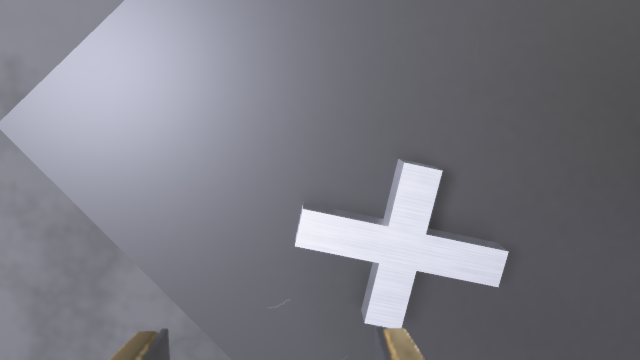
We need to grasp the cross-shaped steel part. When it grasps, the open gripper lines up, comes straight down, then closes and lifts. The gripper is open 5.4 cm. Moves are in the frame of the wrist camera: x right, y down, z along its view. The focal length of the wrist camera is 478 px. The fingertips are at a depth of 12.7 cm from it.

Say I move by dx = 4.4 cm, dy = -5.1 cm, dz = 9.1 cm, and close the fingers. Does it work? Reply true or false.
true

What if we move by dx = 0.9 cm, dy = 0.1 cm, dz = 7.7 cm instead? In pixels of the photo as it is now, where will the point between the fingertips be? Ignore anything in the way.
(311, 290)

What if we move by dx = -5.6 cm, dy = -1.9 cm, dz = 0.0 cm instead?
(61, 281)
